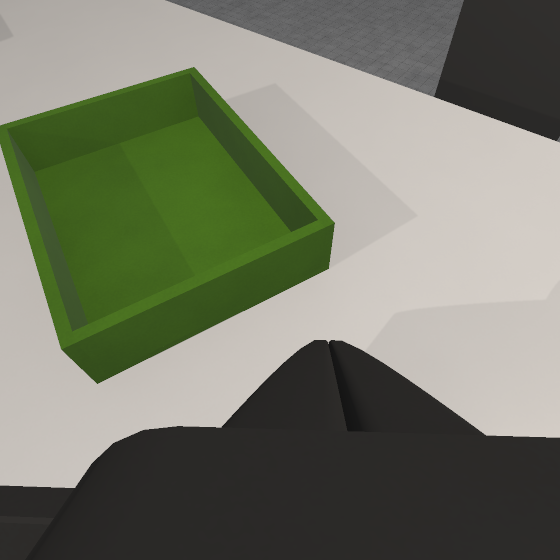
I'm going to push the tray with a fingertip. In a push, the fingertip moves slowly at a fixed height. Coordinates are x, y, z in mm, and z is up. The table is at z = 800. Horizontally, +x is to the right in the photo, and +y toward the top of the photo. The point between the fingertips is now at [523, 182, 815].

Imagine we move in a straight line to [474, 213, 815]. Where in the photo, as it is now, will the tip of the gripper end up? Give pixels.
[173, 277]

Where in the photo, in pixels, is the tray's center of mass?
[158, 203]

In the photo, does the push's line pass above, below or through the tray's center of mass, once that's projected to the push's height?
Below it

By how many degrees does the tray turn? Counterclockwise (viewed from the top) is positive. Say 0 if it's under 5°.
-9
